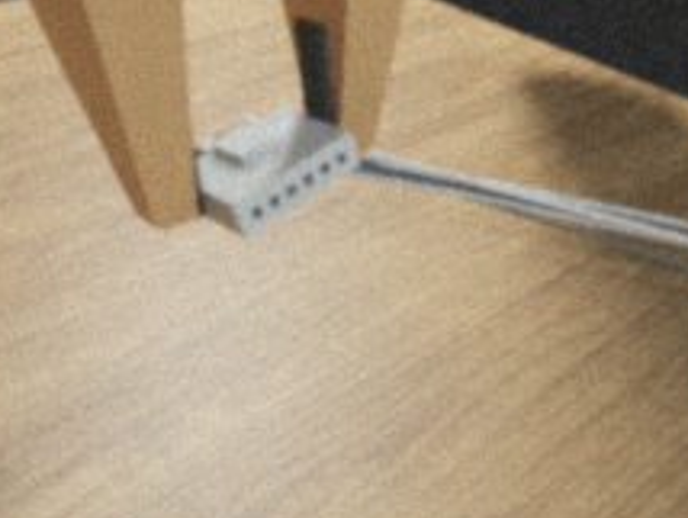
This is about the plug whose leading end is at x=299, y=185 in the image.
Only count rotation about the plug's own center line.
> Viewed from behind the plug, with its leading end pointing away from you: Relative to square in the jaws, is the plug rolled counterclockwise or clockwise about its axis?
Clockwise
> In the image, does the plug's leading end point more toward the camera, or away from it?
Toward
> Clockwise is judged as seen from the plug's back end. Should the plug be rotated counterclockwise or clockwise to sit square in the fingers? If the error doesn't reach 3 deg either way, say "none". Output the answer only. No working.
Counterclockwise
